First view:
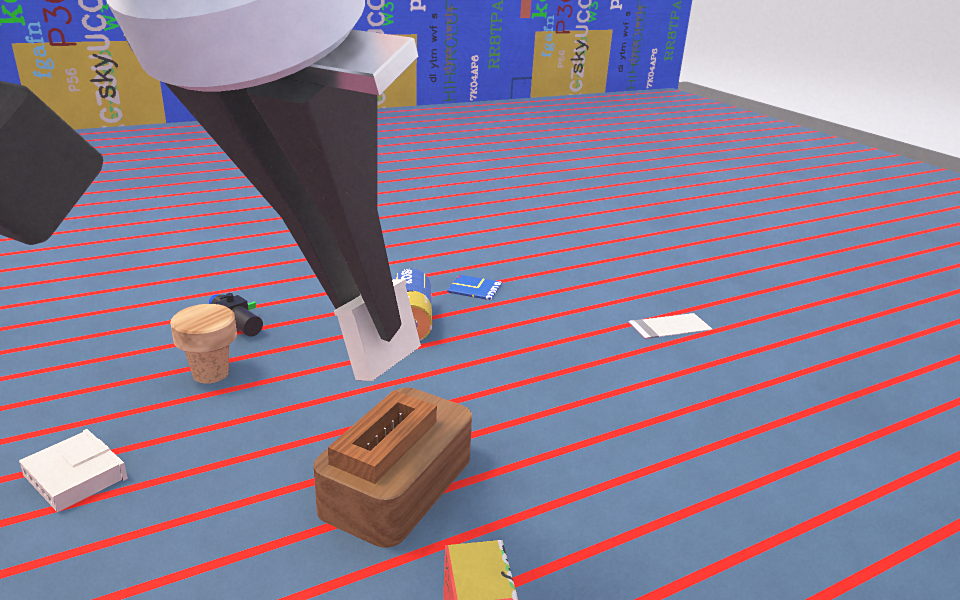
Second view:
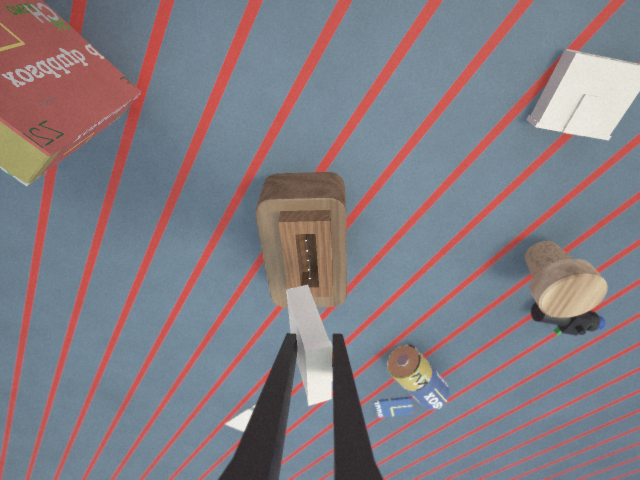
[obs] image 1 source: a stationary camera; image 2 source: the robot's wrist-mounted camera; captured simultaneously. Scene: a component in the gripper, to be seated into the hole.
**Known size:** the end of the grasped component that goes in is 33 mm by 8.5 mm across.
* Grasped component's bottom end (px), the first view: [389, 362]
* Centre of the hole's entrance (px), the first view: [384, 425]
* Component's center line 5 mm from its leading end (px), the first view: [386, 351]
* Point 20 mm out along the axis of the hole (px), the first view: [384, 386]
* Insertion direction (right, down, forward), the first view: [-0.05, 0.89, 0.46]
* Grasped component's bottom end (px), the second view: [299, 314]
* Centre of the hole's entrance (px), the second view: [307, 262]
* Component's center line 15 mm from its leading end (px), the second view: [308, 344]
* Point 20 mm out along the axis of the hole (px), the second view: [305, 292]
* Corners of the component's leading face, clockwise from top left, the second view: [286, 288], [307, 284], [310, 336], [291, 341]
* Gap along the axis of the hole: 31.4 mm
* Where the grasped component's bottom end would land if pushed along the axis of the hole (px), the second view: [303, 264]
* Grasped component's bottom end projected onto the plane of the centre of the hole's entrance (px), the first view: [390, 425]

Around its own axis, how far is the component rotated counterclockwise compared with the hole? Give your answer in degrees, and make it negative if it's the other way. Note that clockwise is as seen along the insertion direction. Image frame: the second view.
-2

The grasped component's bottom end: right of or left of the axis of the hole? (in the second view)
Left

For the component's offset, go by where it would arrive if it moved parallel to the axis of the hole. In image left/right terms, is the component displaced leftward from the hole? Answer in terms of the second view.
Yes

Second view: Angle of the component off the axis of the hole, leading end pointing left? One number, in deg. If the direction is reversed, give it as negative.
18

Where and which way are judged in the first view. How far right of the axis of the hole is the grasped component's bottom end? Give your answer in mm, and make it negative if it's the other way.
2.3
